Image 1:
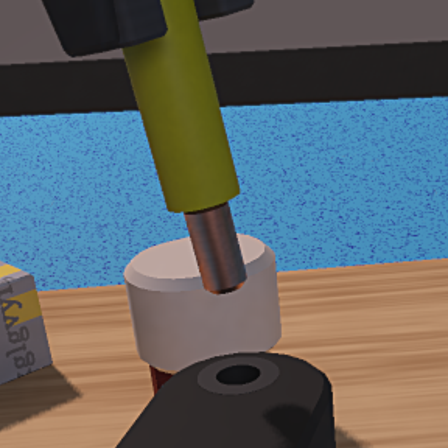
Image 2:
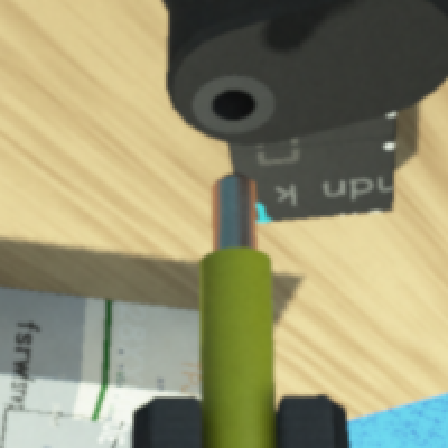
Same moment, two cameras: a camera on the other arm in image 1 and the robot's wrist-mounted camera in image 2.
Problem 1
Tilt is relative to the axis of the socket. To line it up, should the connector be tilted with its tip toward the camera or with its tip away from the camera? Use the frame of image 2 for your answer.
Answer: Tilt it 9° with its tip away from the camera.

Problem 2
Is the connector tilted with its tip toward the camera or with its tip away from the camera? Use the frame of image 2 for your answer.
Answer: It's tilted 9° with its tip toward the camera.

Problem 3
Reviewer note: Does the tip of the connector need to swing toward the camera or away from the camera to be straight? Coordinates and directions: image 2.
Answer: The tip needs to swing 9° away from the camera.
